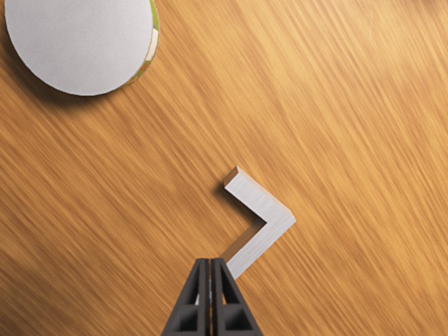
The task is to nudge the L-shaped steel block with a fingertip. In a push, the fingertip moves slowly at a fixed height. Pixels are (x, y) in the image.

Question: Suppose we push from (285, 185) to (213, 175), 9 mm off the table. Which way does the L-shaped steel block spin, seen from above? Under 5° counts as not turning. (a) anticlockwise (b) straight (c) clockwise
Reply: a
